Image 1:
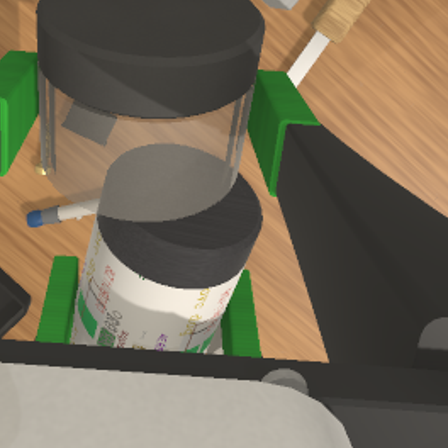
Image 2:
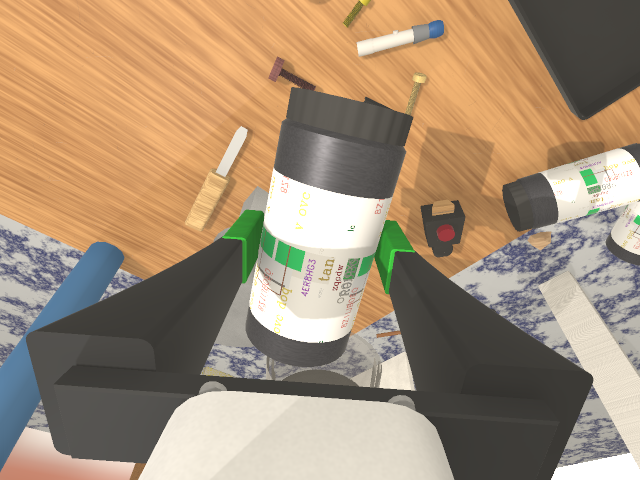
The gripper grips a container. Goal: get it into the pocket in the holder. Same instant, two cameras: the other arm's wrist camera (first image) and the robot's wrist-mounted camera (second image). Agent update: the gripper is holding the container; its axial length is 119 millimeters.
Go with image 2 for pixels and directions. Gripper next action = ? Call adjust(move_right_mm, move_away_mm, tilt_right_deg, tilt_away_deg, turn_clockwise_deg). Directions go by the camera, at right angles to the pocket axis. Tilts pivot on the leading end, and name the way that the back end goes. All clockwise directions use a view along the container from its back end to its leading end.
adjust(16.2, -0.3, -9, 0, 0)
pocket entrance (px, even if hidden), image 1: (140, 151)
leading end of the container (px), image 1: (186, 190)
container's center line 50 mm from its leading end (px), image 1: (152, 288)
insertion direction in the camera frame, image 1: [0.07, -0.85, -0.52]
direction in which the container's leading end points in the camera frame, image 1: [0.22, -0.83, -0.52]
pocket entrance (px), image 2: (324, 358)
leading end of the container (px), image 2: (296, 333)
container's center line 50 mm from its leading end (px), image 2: (316, 249)
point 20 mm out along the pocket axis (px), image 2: (327, 328)
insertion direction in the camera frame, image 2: [-0.07, 0.93, 0.35]
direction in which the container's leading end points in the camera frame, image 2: [-0.22, 0.91, 0.34]
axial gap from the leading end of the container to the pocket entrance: 15 mm
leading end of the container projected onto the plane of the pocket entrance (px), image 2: (295, 356)
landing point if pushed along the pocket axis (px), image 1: (190, 155)

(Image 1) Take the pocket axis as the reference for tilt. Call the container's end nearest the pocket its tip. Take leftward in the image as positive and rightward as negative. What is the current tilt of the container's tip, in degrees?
-9°

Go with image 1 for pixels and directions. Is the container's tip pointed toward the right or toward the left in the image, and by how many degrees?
Toward the right, 9°
